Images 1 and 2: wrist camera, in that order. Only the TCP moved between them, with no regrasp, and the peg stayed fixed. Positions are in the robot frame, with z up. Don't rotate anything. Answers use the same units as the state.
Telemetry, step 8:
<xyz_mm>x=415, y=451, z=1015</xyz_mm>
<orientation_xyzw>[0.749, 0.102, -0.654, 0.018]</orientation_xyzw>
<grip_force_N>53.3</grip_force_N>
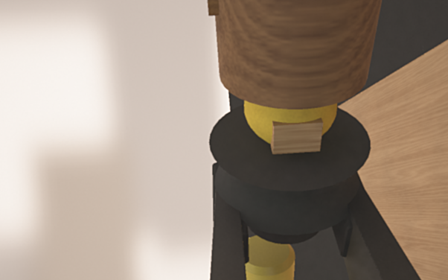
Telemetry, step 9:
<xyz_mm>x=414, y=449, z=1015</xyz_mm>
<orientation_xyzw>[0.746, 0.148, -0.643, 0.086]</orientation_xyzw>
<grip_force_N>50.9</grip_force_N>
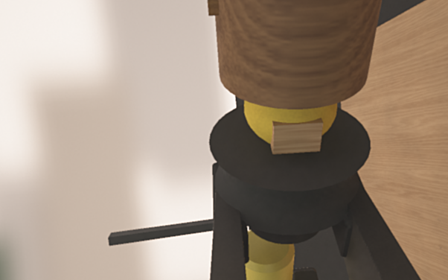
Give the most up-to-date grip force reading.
50.9 N
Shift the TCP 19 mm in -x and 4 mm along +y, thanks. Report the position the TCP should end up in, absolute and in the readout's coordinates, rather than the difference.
x=395, y=453, z=1015
